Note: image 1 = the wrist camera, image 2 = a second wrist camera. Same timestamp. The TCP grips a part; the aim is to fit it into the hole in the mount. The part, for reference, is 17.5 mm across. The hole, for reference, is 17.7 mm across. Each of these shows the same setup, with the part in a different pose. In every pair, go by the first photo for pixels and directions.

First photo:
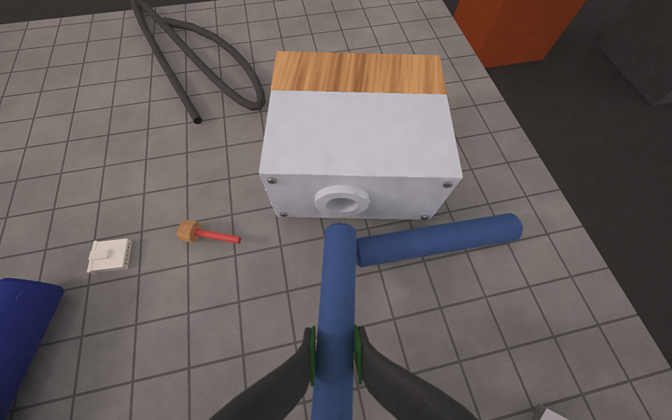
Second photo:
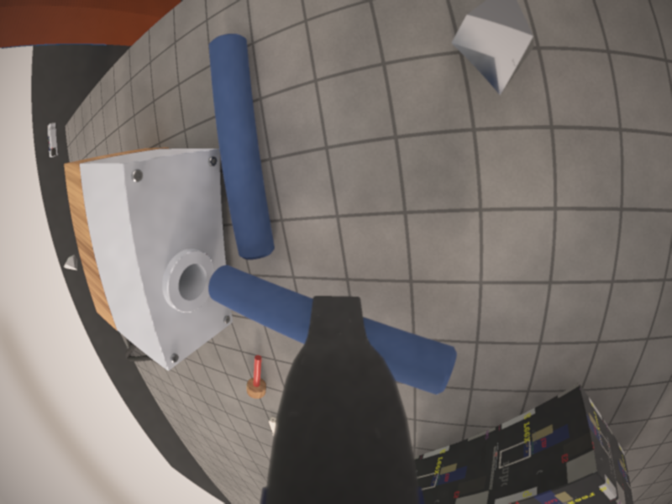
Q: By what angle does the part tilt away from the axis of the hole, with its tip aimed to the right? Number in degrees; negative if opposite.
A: 2
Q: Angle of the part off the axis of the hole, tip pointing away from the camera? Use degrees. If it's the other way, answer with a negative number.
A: 2
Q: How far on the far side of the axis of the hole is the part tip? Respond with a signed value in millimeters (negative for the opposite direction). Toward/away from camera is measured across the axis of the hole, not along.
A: 7.6

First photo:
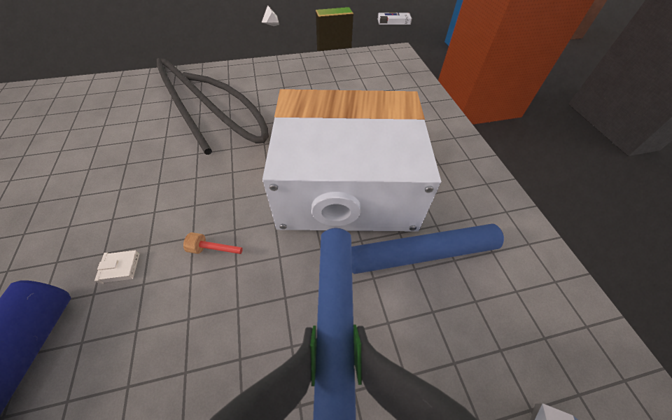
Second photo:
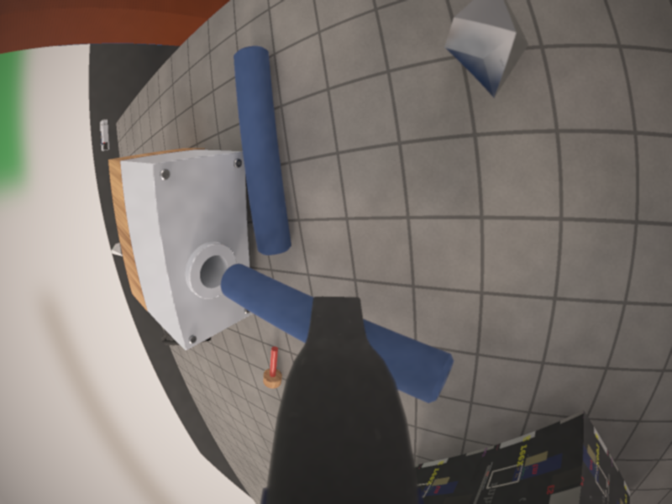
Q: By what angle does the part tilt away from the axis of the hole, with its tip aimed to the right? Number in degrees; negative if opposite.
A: 0
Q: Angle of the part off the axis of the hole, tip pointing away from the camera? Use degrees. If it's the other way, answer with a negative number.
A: 0
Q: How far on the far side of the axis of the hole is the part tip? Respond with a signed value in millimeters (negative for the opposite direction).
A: 1.7

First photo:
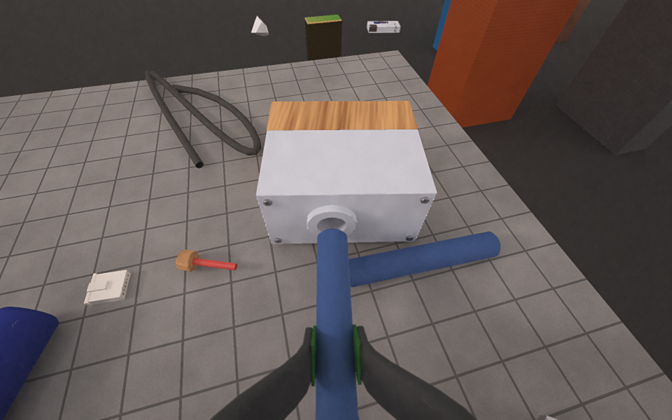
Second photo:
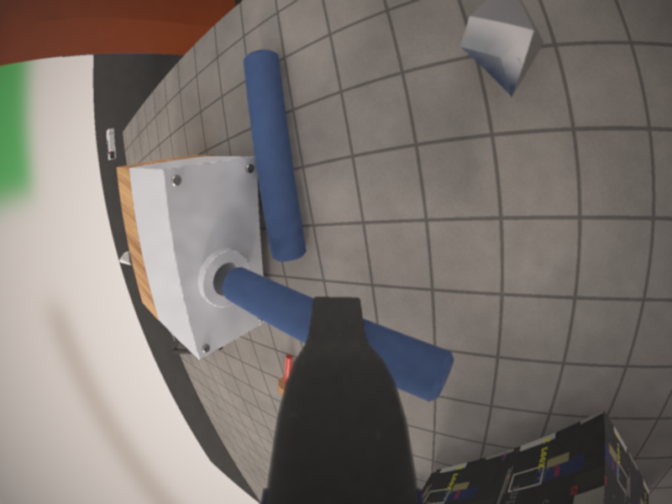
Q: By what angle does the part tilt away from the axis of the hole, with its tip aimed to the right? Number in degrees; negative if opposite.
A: 0
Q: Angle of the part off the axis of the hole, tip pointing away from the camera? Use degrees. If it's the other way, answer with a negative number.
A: 0
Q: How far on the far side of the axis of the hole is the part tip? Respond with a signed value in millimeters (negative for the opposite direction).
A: 0.0
